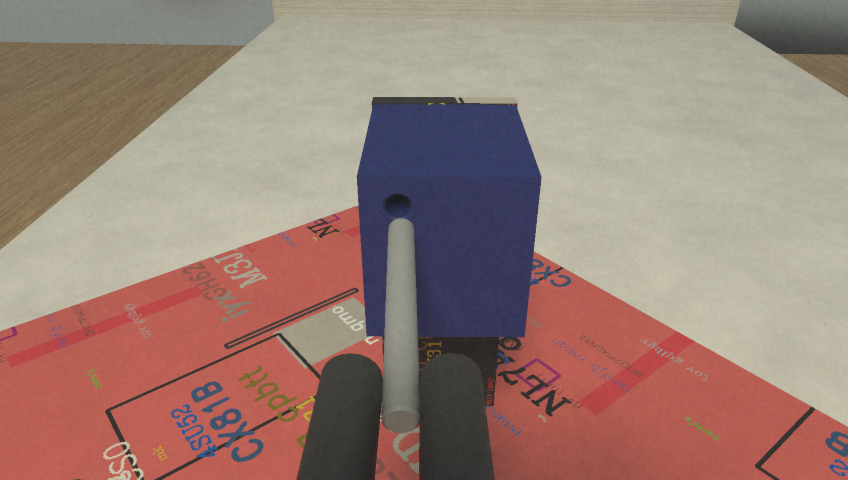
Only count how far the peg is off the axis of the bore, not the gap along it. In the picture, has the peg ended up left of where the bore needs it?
No

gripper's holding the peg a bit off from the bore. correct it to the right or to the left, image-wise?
to the left

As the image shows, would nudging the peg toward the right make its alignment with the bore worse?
Yes

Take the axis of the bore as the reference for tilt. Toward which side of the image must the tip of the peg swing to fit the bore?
Right

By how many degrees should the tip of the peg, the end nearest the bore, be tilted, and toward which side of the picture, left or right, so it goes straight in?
2° to the right

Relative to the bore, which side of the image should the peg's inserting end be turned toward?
Right

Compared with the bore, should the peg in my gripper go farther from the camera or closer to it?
It should go closer to the camera.
